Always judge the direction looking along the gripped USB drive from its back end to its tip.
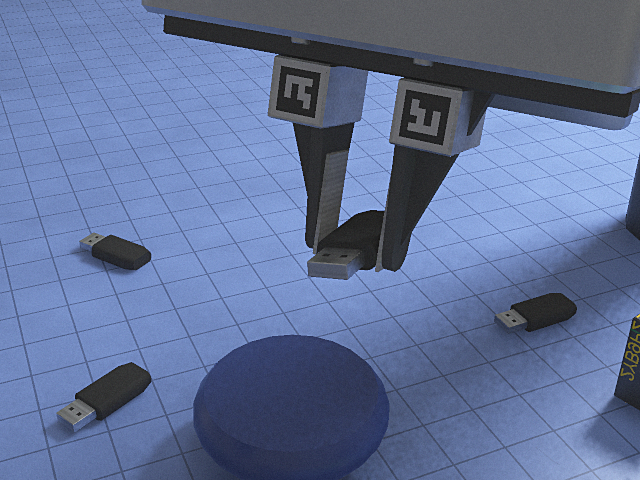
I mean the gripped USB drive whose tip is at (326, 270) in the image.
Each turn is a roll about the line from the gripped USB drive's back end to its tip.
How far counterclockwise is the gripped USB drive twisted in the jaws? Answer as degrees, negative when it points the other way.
-11
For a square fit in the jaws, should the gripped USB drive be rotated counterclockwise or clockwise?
counterclockwise
